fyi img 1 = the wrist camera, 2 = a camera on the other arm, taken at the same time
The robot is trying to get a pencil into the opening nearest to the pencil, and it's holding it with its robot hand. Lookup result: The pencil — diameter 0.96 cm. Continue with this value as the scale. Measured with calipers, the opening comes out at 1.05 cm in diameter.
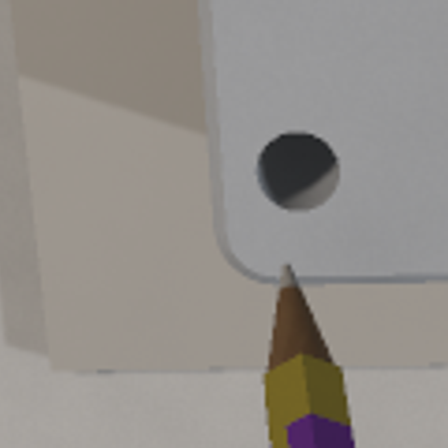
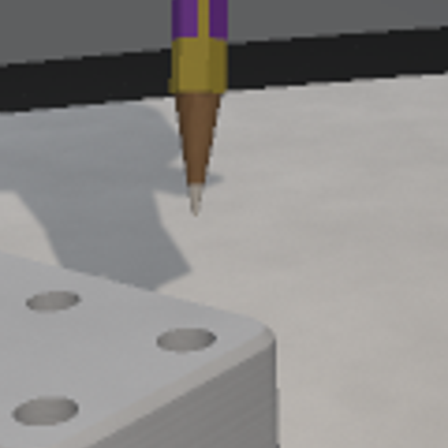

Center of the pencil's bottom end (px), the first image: [286, 266]
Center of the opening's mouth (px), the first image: [298, 172]
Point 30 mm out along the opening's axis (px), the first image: [281, 259]
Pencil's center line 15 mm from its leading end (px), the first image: [298, 351]
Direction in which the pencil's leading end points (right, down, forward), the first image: [-0.12, -0.65, 0.75]
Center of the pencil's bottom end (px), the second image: [194, 215]
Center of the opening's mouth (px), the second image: [185, 339]
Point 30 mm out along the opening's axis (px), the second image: [174, 174]
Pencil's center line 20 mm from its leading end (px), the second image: [197, 99]
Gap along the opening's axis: 21.7 mm
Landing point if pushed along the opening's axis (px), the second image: [202, 332]
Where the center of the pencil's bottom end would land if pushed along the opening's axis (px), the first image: [298, 203]
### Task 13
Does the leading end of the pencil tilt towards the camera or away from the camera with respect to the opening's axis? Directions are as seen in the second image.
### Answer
Towards
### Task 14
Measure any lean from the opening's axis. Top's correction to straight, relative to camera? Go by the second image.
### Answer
18° toward the camera.
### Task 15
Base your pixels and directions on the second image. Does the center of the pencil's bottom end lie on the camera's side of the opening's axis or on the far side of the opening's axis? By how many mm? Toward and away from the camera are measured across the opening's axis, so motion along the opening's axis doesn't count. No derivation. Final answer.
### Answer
3.0 mm to the far side
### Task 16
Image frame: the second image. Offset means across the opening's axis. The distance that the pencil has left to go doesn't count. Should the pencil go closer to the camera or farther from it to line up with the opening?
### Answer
Closer
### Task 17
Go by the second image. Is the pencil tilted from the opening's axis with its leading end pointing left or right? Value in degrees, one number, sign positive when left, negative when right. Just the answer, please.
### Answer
5
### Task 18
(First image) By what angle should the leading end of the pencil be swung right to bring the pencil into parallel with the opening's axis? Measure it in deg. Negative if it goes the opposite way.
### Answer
11
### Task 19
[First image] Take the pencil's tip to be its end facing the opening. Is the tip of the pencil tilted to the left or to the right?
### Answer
The tip is tilted to the left.
